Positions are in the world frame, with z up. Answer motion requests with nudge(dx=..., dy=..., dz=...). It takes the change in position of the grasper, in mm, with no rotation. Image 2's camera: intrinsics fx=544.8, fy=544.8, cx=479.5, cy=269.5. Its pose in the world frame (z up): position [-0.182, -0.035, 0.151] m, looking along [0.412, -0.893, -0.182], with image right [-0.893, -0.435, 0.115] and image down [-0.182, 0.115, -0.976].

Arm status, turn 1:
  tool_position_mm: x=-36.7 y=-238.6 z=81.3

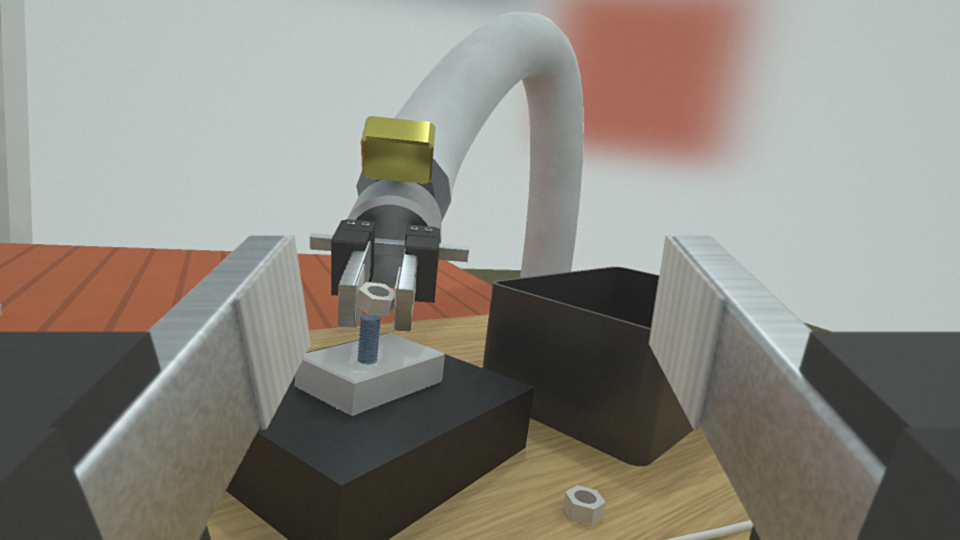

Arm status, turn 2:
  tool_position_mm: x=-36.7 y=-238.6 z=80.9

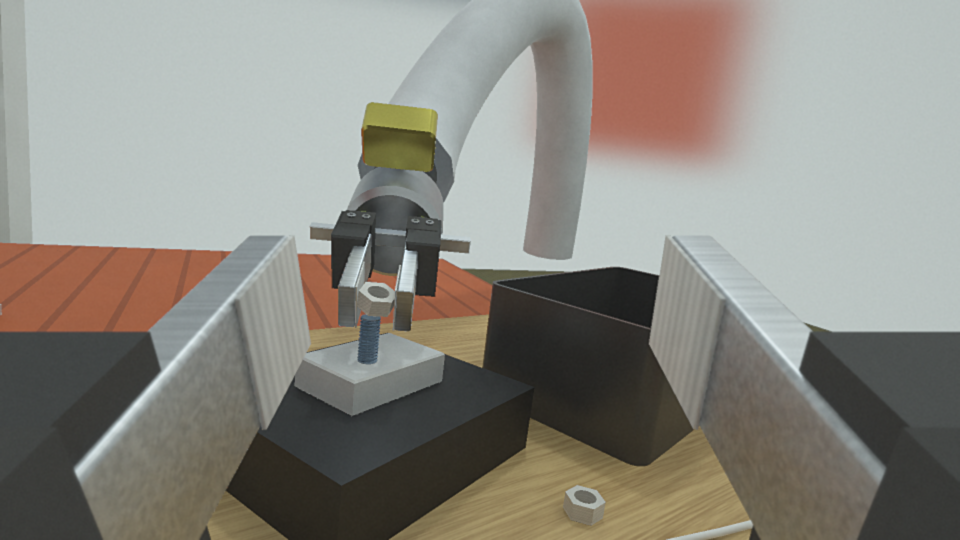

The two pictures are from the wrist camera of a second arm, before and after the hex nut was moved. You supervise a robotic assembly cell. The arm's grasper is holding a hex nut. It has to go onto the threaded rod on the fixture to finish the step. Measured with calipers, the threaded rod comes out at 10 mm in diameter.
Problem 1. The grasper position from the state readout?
x=-36.7 y=-238.6 z=80.9
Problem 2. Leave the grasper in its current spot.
nudge(dx=0.0, dy=0.0, dz=0.0)
